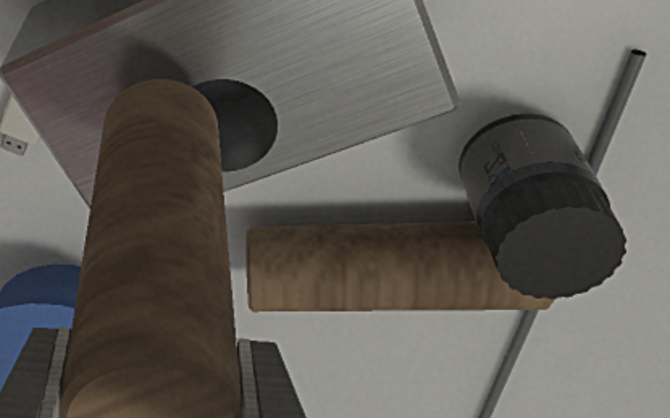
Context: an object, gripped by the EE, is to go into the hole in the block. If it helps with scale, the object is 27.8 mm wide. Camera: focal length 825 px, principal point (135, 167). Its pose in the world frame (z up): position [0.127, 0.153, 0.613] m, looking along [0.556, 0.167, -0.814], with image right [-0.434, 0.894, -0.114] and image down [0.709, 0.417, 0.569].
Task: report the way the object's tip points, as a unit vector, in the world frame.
[0.08, -0.04, -1.00]
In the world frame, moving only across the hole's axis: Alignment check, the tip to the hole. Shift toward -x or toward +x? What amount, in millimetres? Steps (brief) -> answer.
Move to the right ≈ 15.4 mm, along [-0.39, 0.92, 0.00]
Move further from the camera ≈ 4.7 mm, along [0.92, 0.39, 0.00]
x: 15.4 × -0.39 + 4.7 × 0.92 = -1.7 mm
=> -x, 1.7 mm
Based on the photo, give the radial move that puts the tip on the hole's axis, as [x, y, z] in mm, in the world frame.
[-1.6, 16.0, 0.0]
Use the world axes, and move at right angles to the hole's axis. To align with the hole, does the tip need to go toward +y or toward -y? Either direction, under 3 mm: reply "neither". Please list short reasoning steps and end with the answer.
Move to the right ≈ 15.4 mm, along [-0.39, 0.92, 0.00]
Move further from the camera ≈ 4.7 mm, along [0.92, 0.39, 0.00]
y: 15.4 × 0.92 + 4.7 × 0.39 = 16.0 mm
=> +y
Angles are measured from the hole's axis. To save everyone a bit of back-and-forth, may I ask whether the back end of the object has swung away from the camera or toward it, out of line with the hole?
Toward
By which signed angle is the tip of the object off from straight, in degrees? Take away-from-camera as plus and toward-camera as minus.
+3°
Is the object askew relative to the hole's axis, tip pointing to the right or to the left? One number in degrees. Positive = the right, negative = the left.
-4
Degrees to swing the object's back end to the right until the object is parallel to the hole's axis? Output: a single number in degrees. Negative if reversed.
-4
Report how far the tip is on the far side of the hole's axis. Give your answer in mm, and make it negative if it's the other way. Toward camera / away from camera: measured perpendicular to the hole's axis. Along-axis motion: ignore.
-4.7
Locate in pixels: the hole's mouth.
(222, 127)
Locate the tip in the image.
(160, 128)
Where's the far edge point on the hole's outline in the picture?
(216, 171)
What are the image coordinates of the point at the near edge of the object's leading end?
(164, 81)
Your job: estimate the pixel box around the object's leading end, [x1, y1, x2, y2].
[109, 82, 212, 171]
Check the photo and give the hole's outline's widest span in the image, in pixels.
109 px
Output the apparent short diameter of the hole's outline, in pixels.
92 px
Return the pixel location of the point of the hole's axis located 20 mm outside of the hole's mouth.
(220, 171)
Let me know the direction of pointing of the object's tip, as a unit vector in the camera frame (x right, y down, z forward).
[0.04, -0.53, 0.85]
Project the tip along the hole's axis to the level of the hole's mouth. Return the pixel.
(164, 105)
